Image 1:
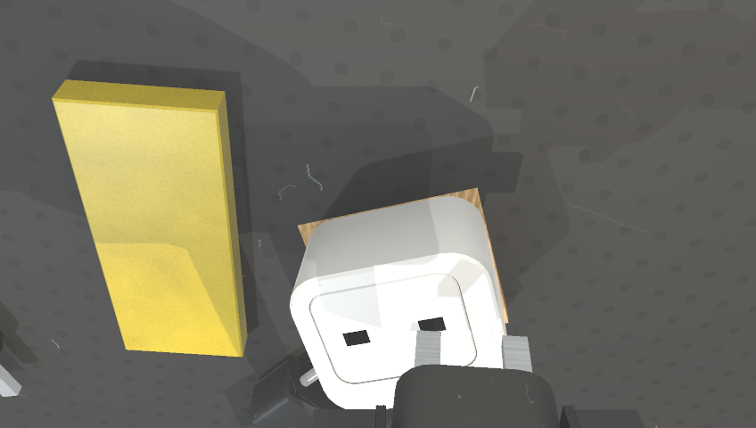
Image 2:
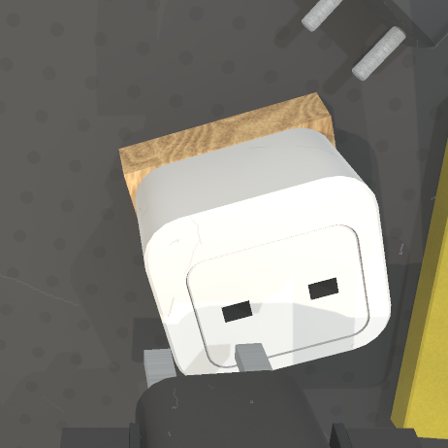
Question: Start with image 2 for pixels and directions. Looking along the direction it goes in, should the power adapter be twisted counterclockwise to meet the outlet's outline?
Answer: Yes.
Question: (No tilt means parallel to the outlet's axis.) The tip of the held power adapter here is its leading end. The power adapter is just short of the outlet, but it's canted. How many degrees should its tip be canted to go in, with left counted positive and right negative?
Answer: -2°
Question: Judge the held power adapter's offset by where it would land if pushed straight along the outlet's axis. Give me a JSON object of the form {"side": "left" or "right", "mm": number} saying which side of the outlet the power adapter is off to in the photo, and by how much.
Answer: {"side": "left", "mm": 21.9}
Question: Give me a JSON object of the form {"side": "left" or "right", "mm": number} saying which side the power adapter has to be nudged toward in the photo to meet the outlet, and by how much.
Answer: {"side": "right", "mm": 21.9}
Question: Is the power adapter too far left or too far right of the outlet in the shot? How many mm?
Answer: Left, 21.9 mm
